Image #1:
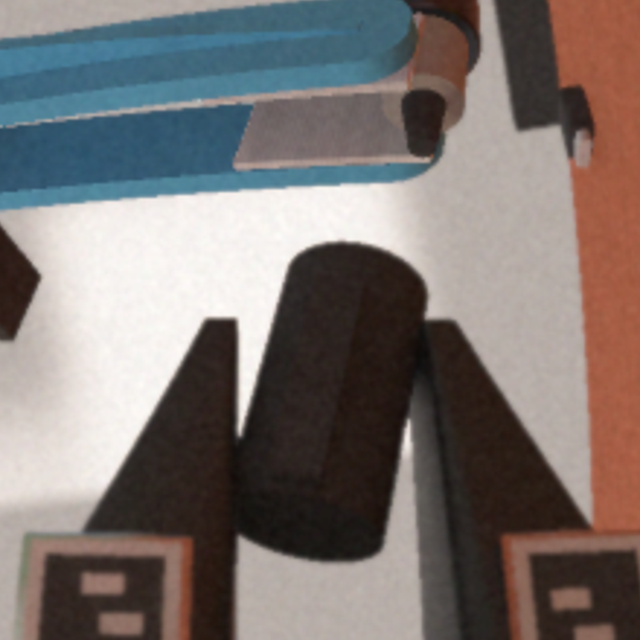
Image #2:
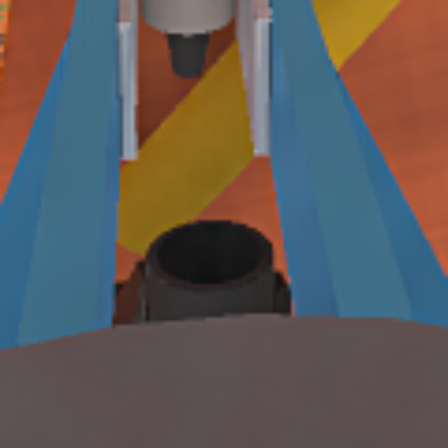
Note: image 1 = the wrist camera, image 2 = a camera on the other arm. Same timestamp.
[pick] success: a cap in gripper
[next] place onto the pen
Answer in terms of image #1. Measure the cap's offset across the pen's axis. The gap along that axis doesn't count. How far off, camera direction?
1 mm too close to the camera.
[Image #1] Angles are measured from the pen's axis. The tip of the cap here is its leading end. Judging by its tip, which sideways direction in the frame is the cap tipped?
Right
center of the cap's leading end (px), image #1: (357, 287)
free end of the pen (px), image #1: (422, 147)
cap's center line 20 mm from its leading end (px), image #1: (328, 413)
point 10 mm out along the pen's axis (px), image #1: (420, 195)
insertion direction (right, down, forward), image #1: [0.13, -0.85, 0.51]
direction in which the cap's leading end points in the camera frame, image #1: [0.23, -0.83, 0.50]
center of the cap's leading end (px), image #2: (209, 253)
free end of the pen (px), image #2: (188, 69)
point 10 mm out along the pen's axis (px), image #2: (188, 126)
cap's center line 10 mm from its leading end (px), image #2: (211, 305)
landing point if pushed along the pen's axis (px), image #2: (211, 97)
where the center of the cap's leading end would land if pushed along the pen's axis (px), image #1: (370, 139)
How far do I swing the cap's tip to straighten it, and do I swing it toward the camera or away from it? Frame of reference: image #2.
5°, toward the camera
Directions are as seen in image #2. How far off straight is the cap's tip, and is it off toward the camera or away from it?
5°, away from the camera
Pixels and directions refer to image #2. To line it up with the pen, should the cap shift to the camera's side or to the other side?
the other side
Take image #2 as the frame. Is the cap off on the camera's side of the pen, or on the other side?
the camera's side
